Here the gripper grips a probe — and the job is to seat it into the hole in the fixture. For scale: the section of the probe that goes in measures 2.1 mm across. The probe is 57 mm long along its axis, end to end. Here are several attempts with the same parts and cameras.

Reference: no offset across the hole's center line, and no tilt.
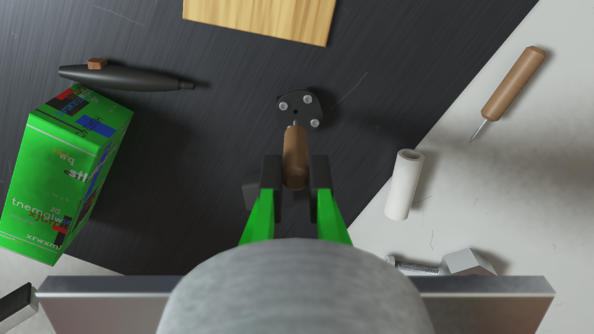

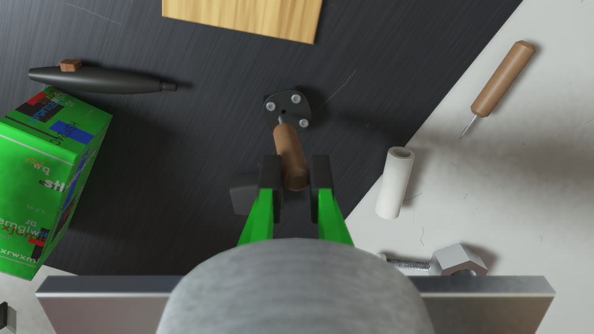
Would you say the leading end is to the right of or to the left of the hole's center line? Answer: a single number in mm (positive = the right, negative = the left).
-2.1
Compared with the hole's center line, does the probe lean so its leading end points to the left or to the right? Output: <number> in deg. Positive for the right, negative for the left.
-6
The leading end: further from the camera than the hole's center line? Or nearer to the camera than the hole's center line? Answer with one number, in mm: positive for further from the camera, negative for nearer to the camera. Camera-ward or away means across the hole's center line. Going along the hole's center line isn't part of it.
+0.1
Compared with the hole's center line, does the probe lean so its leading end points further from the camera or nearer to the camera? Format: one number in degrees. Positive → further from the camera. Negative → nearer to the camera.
-2
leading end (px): (279, 115)
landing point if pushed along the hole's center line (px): (279, 112)
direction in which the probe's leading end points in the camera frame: [-0.16, -0.55, 0.82]
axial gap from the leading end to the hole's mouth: 4.3 mm

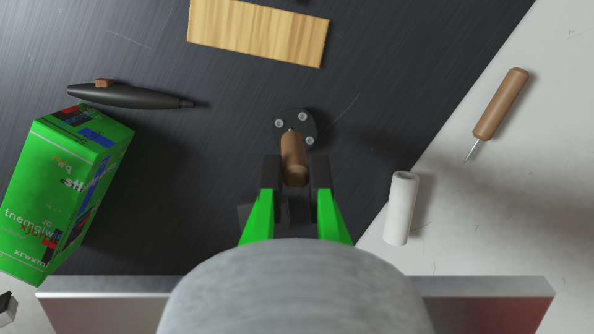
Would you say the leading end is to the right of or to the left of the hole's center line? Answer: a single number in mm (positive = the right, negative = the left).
0.0
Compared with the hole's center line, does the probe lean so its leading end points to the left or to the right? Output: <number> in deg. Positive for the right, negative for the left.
-4
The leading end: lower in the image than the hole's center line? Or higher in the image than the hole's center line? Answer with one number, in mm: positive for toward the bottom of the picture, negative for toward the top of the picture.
-3.7
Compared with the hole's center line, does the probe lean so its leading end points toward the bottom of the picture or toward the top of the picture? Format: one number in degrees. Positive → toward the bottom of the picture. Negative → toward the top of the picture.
-5
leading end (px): (290, 128)
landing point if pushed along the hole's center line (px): (291, 122)
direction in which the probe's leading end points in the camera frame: [-0.05, -0.43, 0.90]
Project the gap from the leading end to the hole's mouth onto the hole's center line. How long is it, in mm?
Can't tell exactly when looking along the axis: probably 0 to 19 mm. A side view would settle it.

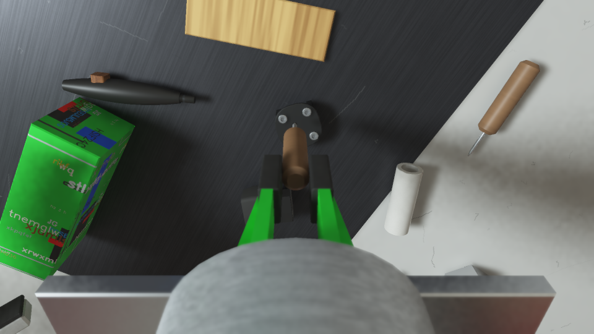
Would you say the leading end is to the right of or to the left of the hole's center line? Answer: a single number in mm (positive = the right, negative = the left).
-0.1
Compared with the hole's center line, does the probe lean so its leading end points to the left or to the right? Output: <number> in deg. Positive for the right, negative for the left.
-1
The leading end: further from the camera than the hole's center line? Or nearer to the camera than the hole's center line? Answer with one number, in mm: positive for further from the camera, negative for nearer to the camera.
-4.4
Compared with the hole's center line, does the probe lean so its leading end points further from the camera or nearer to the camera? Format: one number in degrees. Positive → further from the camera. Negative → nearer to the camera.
-2
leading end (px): (294, 122)
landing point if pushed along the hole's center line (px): (294, 116)
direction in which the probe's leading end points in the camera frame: [-0.01, -0.48, 0.88]
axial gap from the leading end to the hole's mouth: 8.8 mm
